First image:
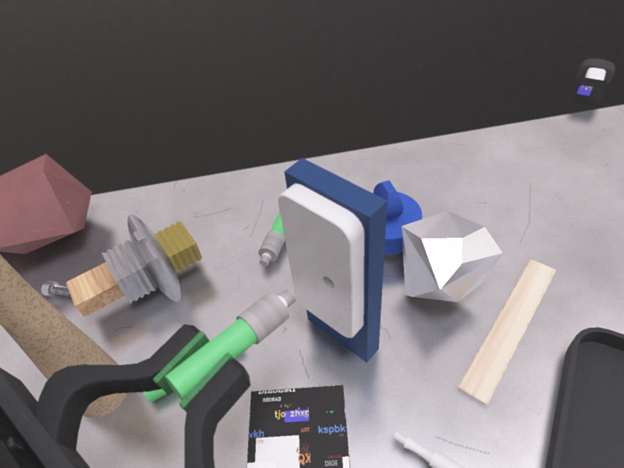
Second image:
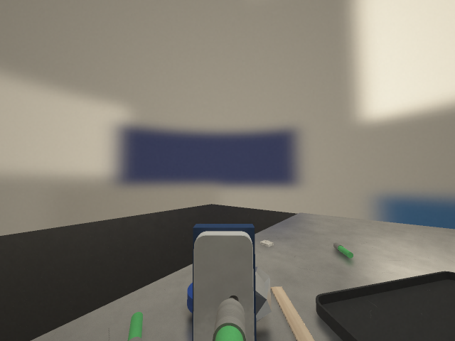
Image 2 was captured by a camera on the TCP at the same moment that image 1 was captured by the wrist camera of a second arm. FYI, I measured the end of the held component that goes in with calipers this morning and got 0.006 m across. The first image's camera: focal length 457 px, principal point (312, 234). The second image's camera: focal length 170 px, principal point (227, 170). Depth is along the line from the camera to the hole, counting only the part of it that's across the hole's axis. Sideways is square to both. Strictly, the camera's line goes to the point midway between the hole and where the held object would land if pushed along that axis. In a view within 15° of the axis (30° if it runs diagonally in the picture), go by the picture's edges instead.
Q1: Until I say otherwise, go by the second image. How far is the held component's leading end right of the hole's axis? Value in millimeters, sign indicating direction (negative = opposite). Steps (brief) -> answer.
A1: Leading end at (231, 304), hole at (233, 300)
Gap along the axis ≈ 20.4 mm
Pushed straight in, it lands at (231, 280)
Its miss has a component of 2.0 px left
Scale that way ≈ 1.59 px/mm
Offset = 2.0 / 1.59 = 1.3 mm
Final answer: -1.3

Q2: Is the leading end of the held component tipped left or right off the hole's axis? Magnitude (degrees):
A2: Right, 2 degrees

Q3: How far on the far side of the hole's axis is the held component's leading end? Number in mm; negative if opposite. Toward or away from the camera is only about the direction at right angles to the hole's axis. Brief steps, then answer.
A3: The second image: leading end at (231, 304), hole at (233, 300)
The first image: leading end at (291, 295), hole at (328, 282)
Let g be the gap along the axis, d the offset away from the second image's camera, and s the offset to the right in the second image
s ≈ -1.2 mm
In the second image it looks 1.3 mm out along the axis: 0.56 g + 0.83 d + 0.01 s = 1.3
In the first image it looks 14.1 mm out along the axis: 0.91 g + 0.38 d - 0.2 s = 14.1
Solving: g = 20.3 mm, d = -12.1 mm
Final answer: -12.1

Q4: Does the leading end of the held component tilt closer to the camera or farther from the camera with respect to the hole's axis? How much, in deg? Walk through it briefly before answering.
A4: If it were straight, the held component would be seen about 35° from end-on
It's seen about 30° from end-on
Its rear end leans 35 - 30 = 5° closer to the camera, so its leading end points farther from the camera
Final answer: Farther, 5 degrees
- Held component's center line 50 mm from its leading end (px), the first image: (184, 380)
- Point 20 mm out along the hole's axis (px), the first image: (297, 313)
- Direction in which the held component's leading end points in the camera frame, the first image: [0.70, -0.51, 0.50]
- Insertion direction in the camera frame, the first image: [0.66, -0.59, 0.47]
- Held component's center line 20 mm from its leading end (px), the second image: (229, 336)
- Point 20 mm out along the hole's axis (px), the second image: (234, 328)
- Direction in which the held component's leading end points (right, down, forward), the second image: [0.06, 0.14, 0.99]
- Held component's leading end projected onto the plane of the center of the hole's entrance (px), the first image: (324, 263)

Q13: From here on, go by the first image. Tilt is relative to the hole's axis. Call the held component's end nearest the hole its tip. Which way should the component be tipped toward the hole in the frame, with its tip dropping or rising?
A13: rising

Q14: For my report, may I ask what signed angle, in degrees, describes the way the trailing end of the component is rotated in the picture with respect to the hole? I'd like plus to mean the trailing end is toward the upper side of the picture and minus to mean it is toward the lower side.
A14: +4°
